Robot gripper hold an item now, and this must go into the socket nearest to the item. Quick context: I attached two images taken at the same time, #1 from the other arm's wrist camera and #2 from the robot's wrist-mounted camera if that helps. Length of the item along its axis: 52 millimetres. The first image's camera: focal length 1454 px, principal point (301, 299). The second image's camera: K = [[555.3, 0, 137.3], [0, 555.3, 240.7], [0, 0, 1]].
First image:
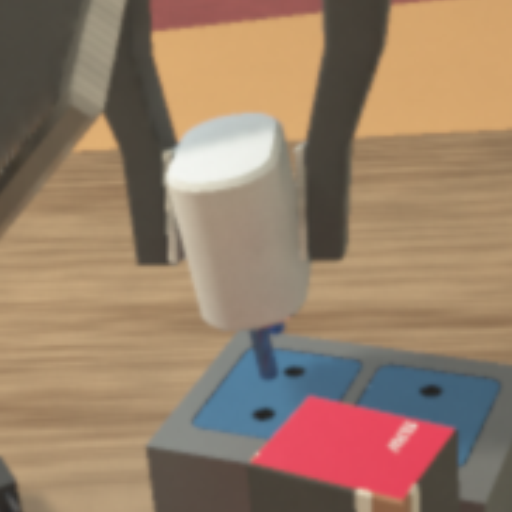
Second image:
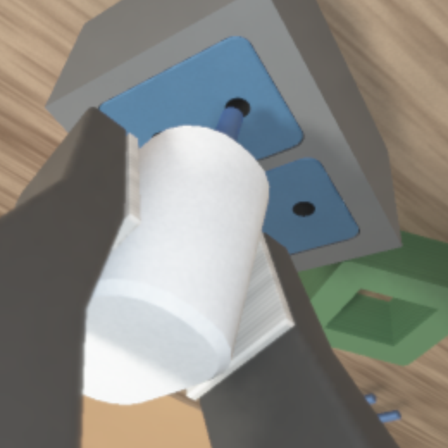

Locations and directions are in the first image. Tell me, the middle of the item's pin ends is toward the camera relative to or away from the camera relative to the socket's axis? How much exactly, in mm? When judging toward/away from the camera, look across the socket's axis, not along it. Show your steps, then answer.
The first image: tip at (273, 353), socket at (279, 392)
The second image: tip at (199, 141), socket at (198, 125)
Let g be the gap along the axis, d the offset away from the first image's camera, and s the offset to the right in the first image
s ≈ -0.6 mm
In the first image it looks 9.0 mm out along the axis: 0.85 g + 0.53 d = 9.0
In the second image it looks 3.1 mm out along the axis: 0.62 g - 0.7 d + 0.35 s = 3.1
Solving: g = 8.7 mm, d = 3.0 mm
=> Away, 3.0 mm
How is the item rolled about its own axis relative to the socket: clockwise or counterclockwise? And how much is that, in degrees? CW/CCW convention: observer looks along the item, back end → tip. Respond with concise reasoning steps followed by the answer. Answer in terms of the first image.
Across its tip, its midline runs from (264, 354) to (282, 352)
Matched to the socket, that would run from (265, 352) to (281, 353)
So it's rolled about 16° counterclockwise
=> Counterclockwise, 16 deg
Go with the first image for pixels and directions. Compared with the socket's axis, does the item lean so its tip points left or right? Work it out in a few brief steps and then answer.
Tip at (273, 353)
50 mm back along its center line: (226, 155)
If it were straight, that would be at (257, 148)
The difference has a component of 30.4 px left
At about 4.73 px/mm, that's 30.4 / 4.73 = 6.4 mm
Its back end leans asin(6.4 / 50) = 7° that way, so its tip points right
=> Right
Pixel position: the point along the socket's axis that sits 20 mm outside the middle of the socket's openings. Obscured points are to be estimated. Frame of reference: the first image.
(273, 315)
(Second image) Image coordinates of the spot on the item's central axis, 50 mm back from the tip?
(119, 344)
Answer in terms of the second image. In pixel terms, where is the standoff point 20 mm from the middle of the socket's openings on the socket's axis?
(186, 190)
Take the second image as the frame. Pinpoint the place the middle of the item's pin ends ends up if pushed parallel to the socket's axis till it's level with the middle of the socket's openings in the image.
(204, 115)
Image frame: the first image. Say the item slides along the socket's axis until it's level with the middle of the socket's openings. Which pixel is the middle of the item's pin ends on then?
(276, 385)
